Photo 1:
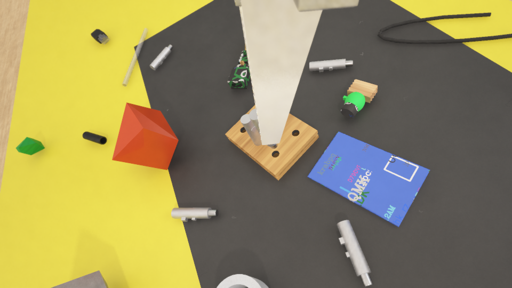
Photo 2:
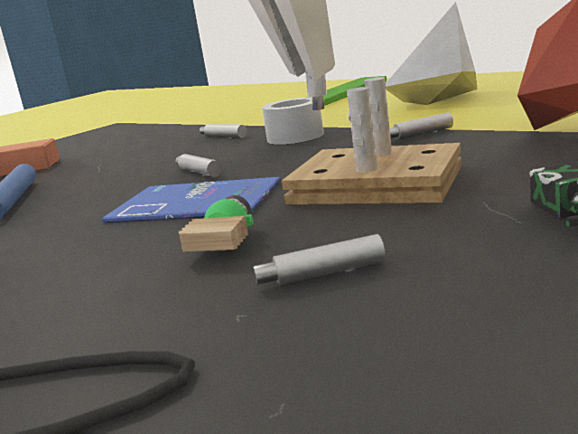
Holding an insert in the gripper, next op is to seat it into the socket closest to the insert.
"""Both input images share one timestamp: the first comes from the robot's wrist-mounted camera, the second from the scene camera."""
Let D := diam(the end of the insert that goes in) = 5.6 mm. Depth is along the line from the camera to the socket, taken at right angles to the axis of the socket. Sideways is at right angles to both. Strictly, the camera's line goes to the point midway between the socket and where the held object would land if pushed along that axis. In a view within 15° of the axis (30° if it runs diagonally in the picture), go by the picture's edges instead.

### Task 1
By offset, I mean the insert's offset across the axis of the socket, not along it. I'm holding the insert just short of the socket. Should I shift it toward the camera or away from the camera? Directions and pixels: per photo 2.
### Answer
I should shift it toward the camera.
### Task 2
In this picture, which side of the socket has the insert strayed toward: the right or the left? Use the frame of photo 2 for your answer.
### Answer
It has strayed toward the left.
